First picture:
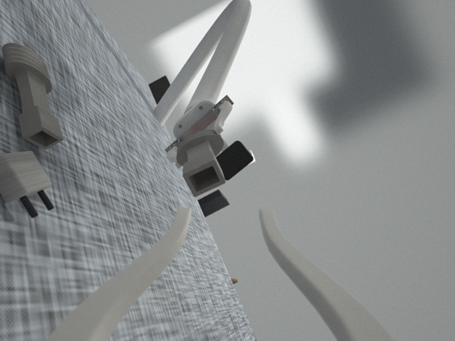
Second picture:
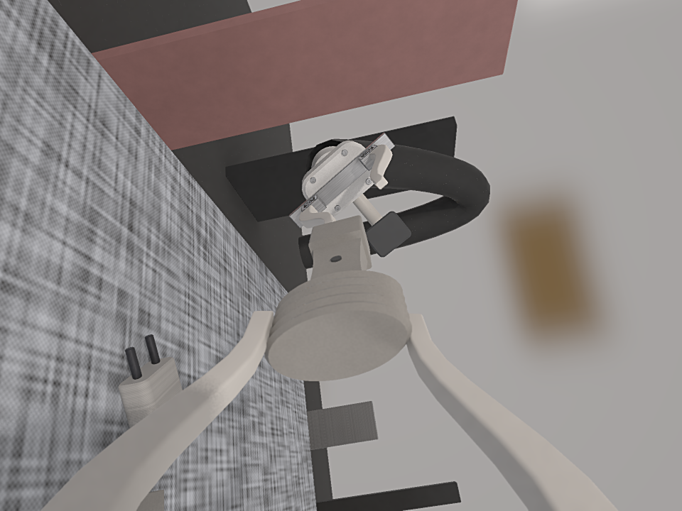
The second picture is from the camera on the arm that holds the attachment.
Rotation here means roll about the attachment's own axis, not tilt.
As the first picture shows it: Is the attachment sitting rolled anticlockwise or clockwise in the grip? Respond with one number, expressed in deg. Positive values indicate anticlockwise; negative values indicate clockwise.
-16
